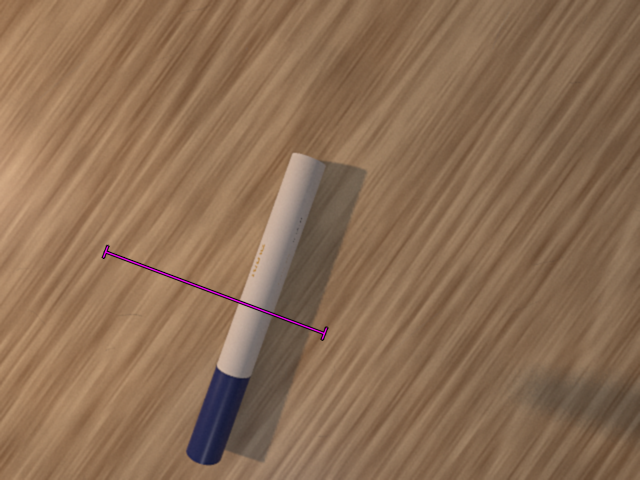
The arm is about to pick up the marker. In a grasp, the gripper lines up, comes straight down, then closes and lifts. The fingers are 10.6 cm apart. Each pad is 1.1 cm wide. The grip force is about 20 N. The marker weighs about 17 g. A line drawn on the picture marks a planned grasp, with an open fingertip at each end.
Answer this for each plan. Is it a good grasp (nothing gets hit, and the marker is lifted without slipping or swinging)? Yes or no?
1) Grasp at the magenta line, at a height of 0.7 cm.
Yes
